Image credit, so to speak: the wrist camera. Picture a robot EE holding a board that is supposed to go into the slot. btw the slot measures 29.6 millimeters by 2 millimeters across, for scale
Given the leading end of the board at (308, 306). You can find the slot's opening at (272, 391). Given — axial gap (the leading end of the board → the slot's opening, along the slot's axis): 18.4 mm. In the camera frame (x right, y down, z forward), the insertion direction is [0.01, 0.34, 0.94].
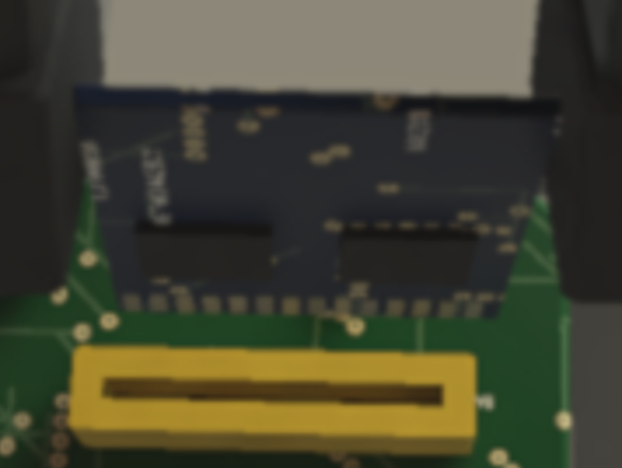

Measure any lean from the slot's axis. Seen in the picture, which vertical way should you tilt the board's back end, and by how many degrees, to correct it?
Down, 3°
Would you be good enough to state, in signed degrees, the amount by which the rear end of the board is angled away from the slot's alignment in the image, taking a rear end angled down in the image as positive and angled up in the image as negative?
-3°
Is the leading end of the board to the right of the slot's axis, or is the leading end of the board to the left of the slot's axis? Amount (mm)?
Right, 4 mm
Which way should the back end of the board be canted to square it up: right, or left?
It should be canted left.
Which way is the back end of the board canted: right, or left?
It's canted right.
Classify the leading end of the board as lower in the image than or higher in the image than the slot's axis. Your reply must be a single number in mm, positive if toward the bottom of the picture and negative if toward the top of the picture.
-2
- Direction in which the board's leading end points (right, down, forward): [-0.05, 0.39, 0.92]
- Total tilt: 5°
